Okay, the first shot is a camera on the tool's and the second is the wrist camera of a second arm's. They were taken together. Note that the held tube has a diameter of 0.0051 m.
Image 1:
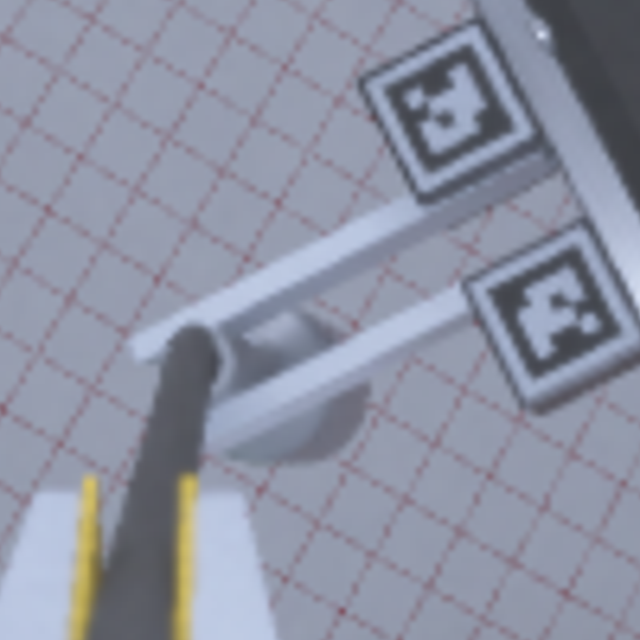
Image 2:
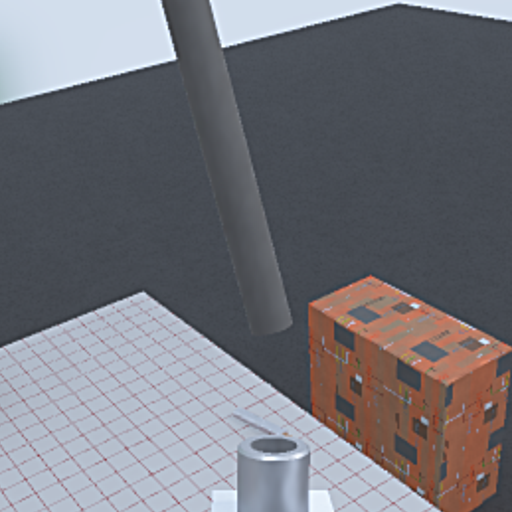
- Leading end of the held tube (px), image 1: [193, 346]
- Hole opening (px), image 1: [197, 362]
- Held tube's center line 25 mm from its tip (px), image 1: [186, 380]
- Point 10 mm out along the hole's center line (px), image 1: [178, 357]
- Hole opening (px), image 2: [273, 445]
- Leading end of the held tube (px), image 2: [271, 327]
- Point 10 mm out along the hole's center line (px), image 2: [274, 368]
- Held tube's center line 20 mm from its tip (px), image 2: [228, 162]
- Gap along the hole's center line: 15.7 mm
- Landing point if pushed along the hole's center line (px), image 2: [270, 453]
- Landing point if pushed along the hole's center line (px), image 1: [221, 355]
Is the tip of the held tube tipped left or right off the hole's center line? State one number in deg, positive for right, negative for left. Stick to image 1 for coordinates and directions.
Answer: -10
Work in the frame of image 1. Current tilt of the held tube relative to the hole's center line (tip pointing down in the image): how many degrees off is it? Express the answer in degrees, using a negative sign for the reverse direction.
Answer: -12
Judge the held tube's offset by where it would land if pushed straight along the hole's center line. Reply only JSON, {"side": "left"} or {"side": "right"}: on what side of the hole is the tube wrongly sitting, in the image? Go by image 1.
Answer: {"side": "right"}
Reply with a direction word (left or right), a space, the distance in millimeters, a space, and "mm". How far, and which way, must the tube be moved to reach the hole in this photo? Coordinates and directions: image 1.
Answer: left 2.9 mm
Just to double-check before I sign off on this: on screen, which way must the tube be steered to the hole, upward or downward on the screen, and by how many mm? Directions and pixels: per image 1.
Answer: Downward, 0.8 mm
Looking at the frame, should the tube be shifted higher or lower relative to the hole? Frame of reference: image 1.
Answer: Lower
